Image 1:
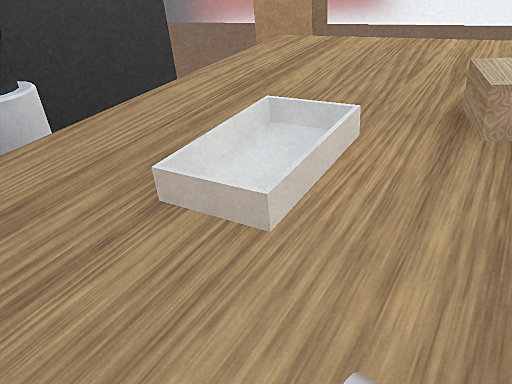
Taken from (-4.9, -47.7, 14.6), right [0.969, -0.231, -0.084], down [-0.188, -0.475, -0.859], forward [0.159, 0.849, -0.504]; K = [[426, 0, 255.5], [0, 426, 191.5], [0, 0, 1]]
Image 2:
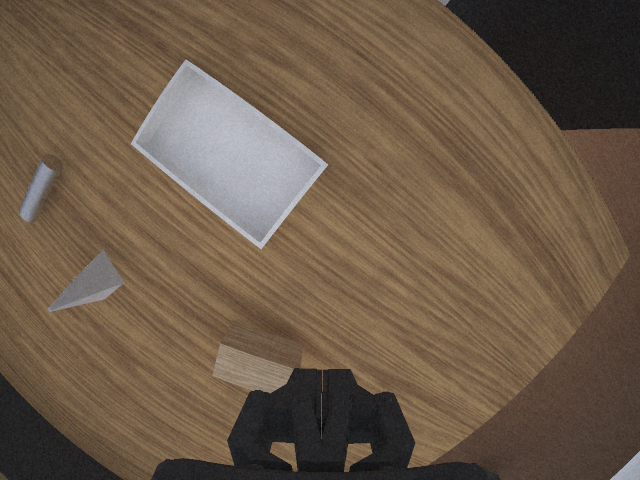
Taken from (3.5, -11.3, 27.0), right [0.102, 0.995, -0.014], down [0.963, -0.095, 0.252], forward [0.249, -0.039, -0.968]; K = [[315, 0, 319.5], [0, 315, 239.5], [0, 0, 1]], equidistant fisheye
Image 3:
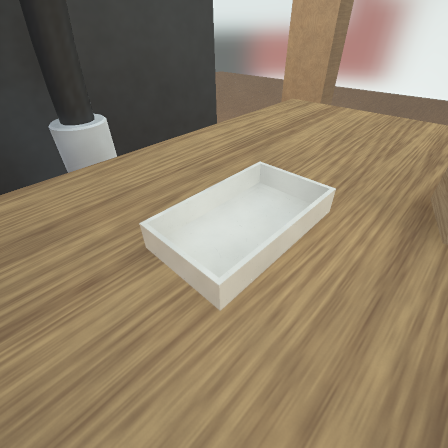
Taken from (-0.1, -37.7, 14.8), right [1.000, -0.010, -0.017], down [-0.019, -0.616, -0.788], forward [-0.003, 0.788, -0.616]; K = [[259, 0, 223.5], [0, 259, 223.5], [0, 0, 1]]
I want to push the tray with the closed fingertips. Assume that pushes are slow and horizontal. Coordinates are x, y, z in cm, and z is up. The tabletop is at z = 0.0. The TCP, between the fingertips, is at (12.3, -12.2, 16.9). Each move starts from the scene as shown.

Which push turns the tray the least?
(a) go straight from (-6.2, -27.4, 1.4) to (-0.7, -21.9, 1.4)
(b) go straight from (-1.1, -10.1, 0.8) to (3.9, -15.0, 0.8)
(a)

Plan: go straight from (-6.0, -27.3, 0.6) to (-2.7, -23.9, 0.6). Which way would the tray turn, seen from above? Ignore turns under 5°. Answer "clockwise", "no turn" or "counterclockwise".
no turn

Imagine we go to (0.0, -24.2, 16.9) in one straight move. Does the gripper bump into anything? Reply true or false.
false

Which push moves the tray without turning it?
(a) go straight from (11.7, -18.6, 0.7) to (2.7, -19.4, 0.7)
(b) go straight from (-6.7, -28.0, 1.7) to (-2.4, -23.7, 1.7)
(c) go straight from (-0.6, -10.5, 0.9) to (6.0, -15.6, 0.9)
(b)

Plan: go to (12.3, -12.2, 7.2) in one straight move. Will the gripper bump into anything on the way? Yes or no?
No
